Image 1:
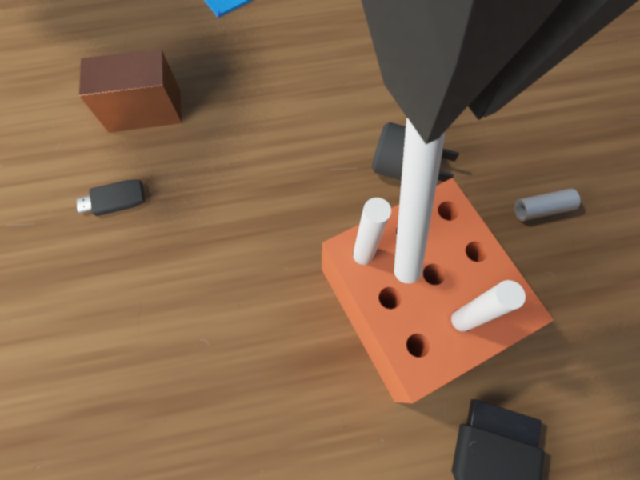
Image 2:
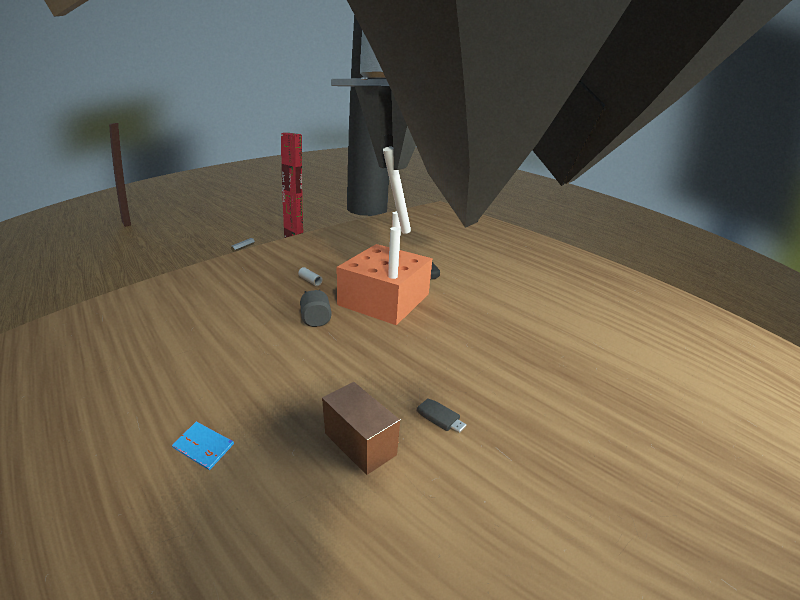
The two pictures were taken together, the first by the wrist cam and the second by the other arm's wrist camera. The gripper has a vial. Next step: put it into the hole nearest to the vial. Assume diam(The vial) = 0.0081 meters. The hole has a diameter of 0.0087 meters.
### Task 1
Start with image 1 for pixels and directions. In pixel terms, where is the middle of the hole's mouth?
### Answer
(389, 298)
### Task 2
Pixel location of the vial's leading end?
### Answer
(407, 273)
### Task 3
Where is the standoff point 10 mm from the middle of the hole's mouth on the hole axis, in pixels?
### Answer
(394, 291)
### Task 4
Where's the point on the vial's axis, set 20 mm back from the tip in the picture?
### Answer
(413, 229)
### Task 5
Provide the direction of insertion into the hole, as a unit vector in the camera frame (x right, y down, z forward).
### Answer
[0.00, 0.34, 0.94]
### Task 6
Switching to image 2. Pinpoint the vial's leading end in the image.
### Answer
(406, 231)
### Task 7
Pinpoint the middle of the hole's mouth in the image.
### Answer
(403, 268)
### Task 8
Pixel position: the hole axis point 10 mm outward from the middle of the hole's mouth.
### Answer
(404, 257)
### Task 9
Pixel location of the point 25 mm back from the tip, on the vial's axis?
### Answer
(400, 206)
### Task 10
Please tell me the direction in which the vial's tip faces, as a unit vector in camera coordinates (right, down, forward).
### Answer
[0.18, 0.70, 0.69]
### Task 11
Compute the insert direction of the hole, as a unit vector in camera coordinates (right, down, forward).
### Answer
[-0.06, 0.87, 0.49]
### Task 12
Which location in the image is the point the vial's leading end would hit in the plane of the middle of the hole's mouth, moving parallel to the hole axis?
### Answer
(403, 268)
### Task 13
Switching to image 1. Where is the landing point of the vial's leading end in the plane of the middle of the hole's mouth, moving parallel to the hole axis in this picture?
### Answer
(390, 298)
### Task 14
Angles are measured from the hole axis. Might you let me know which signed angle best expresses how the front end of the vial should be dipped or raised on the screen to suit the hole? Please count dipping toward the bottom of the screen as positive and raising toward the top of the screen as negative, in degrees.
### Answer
-20.2°
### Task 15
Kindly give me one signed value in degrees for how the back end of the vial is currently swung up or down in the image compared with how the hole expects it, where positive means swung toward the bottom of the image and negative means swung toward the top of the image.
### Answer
-20.2°
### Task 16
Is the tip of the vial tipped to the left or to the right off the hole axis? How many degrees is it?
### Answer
4.7 deg right
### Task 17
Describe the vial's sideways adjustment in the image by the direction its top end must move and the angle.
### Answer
Right, 4.7°
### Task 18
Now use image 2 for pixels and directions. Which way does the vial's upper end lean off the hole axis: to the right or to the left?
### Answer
Left
